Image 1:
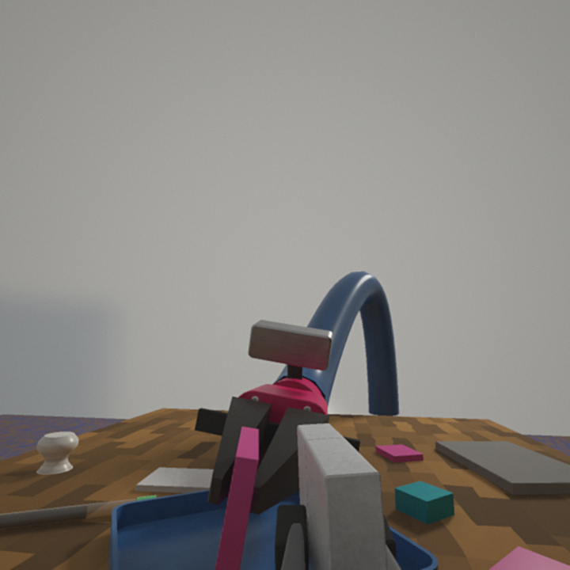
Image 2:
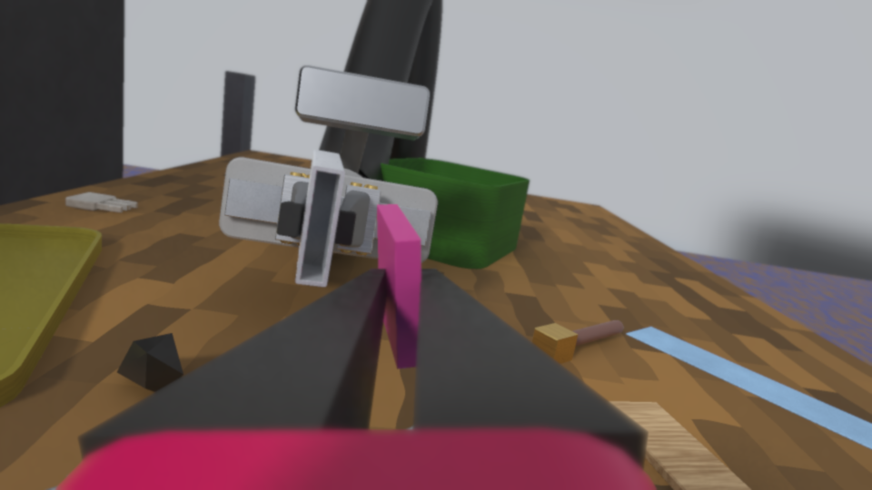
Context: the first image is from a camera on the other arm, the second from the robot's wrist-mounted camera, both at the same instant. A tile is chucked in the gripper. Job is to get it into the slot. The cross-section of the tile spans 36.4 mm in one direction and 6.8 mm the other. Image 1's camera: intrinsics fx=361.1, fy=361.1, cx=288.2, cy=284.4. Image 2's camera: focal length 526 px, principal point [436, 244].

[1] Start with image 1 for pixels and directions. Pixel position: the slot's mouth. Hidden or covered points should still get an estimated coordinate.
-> [317, 496]
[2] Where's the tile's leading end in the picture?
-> [235, 526]
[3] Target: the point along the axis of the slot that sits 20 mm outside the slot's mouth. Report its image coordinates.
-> [307, 473]
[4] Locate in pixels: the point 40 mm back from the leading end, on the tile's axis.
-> [241, 478]
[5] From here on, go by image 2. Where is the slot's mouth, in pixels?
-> [319, 228]
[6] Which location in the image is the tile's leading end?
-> [388, 256]
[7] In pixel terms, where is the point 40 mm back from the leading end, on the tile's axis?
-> [406, 301]
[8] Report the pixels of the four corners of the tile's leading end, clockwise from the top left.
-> [376, 204], [397, 203], [398, 305], [379, 306]
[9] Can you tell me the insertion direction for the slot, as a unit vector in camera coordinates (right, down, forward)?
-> [-0.21, -0.28, 0.94]
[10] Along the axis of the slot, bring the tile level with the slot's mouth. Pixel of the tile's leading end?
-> [388, 256]
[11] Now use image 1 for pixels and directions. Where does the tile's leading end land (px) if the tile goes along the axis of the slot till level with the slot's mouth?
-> [235, 526]
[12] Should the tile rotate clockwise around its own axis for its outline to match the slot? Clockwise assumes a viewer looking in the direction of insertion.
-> Yes
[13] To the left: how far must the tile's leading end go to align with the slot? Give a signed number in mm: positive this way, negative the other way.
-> -24
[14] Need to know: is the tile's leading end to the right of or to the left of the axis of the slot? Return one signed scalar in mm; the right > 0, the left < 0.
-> -24
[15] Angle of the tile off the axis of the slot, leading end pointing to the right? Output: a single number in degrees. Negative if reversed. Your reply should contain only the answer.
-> 0
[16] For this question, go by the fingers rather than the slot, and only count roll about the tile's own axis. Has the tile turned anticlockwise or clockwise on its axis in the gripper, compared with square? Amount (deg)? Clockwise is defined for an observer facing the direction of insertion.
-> 0°
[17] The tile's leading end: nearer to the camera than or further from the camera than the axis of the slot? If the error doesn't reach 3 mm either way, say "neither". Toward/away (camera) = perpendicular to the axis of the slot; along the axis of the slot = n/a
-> Further
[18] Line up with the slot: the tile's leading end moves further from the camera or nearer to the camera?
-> Nearer
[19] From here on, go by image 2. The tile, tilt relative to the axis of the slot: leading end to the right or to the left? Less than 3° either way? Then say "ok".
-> ok
